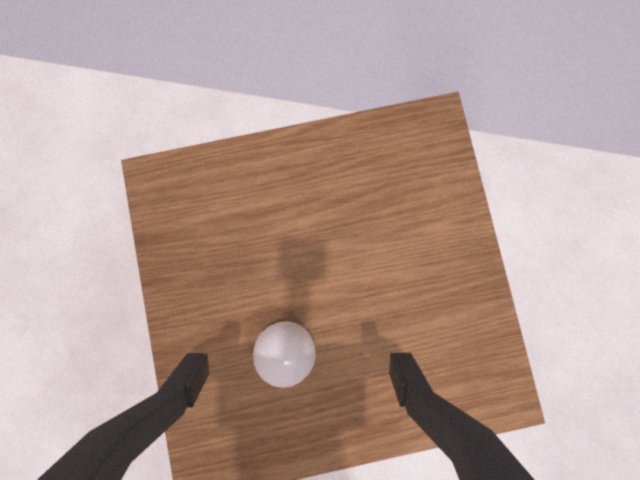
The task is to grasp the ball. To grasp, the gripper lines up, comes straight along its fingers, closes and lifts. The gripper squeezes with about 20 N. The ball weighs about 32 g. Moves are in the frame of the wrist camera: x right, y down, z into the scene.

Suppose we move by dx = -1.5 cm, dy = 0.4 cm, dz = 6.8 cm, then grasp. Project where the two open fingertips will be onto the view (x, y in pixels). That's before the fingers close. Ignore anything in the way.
[219, 332] and [347, 331]

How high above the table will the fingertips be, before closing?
3.8 cm

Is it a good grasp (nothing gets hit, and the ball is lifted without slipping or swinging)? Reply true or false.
false

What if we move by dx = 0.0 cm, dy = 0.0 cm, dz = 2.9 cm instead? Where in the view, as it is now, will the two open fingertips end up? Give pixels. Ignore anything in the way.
[225, 344] and [379, 344]

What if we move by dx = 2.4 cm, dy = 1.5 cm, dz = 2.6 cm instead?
[265, 372] and [421, 372]
